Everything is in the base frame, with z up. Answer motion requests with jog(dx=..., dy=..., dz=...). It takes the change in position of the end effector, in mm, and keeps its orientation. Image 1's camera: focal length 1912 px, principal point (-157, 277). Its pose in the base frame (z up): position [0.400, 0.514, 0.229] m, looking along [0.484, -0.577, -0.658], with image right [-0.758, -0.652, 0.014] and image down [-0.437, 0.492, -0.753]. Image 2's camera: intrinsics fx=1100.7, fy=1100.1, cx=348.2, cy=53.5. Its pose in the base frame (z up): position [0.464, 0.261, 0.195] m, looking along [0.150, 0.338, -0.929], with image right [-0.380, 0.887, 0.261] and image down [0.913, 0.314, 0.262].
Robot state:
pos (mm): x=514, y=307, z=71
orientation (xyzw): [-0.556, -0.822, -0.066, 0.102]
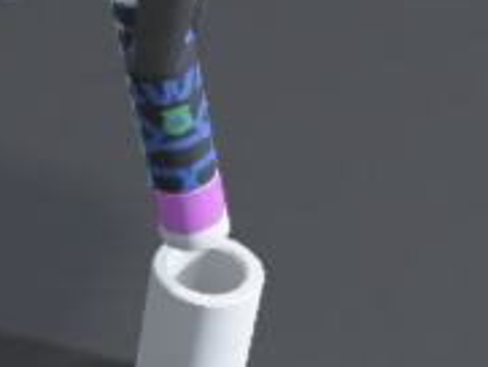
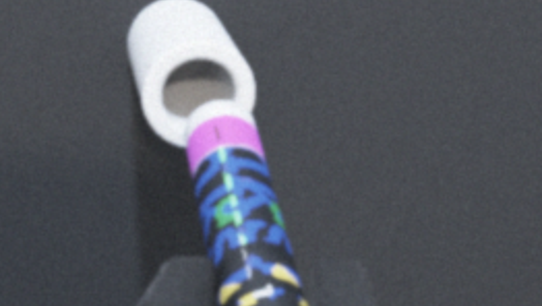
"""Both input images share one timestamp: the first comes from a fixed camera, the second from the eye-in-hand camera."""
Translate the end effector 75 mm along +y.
jog(dx=0, dy=75, dz=0)
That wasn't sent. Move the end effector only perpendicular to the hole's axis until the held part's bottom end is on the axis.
jog(dx=-2, dy=-3, dz=0)
